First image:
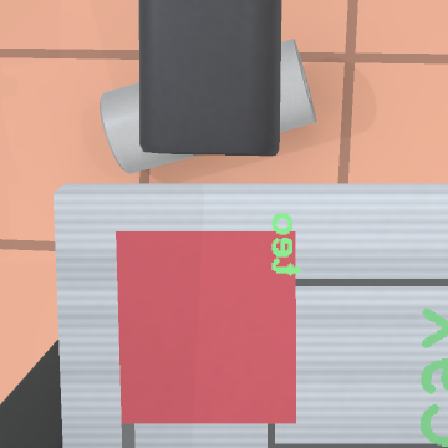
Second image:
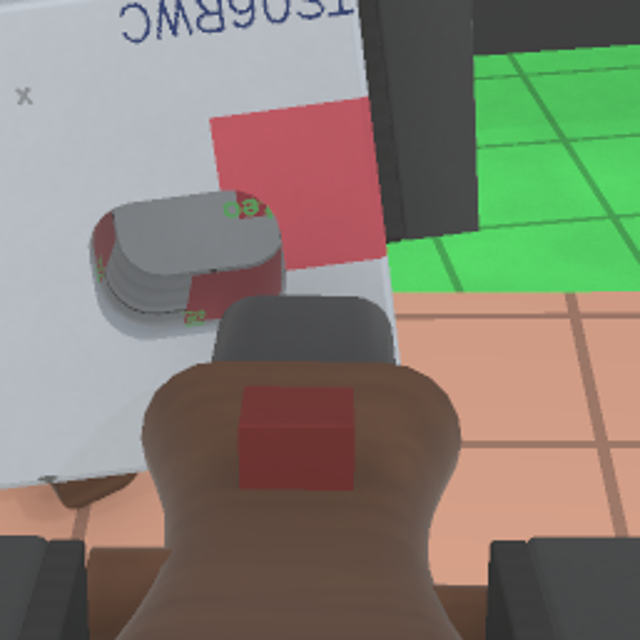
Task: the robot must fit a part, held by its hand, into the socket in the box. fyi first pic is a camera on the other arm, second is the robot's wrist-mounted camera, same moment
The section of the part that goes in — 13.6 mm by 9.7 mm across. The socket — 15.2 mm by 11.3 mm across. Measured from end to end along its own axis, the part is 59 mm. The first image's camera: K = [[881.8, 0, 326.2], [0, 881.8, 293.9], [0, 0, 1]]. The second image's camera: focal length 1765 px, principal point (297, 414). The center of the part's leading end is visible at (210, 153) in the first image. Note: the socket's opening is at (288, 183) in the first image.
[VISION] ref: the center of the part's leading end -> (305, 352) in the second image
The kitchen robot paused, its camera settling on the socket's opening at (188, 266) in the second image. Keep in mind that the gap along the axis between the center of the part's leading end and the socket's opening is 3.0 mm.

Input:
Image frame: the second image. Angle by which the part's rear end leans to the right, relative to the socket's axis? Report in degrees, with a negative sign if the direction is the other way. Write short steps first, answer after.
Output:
Tip at (305, 352)
30 mm back along its center line: (298, 505)
If it were straight, that would be at (309, 506)
The difference has a component of 11.0 px to the left
At about 16.04 px/mm, that's 11.0 / 16.04 = 0.7 mm
Its rear end leans asin(0.7 / 30) = 1° that way, so its tip points to the right
Answer: -1
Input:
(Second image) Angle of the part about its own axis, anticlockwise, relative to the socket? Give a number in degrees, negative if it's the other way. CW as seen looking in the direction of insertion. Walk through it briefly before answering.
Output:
Across its tip, its midline runs from (222, 352) to (387, 353)
Matched to the socket, that would run from (223, 362) to (387, 342)
So it's rolled about 8° clockwise
Answer: -8
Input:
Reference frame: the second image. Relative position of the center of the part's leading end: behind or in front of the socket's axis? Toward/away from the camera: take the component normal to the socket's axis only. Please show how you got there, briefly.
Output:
The second image: tip at (305, 352), socket at (188, 266)
The first image: tip at (210, 153), socket at (288, 183)
Let g be the gap along the axis, d the offset away from the second image's camera, and s the offset to the right in the second image
s ≈ 9.7 mm
In the second image it looks 4.8 mm out along the axis: 0.28 g + 0.95 d - 0.12 s = 4.8
In the first image it looks 3.0 mm out along the axis: 1.0 g = 3.0
Solving: g = 3.0 mm, d = 5.4 mm
Answer: behind
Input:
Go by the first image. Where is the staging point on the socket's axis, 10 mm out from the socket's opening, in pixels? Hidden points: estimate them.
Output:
(287, 75)
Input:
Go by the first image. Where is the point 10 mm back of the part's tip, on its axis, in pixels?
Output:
(211, 53)
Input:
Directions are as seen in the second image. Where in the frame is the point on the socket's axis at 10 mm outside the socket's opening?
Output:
(180, 303)
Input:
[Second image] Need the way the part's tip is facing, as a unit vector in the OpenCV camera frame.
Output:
[0.02, -0.35, 0.94]
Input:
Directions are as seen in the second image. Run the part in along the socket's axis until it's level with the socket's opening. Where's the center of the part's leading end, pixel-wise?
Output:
(304, 340)
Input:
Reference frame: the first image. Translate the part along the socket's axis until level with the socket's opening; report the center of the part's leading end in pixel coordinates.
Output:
(211, 183)
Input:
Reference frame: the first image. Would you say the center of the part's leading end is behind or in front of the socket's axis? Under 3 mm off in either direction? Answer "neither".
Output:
behind
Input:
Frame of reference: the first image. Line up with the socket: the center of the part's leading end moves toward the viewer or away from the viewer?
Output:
toward
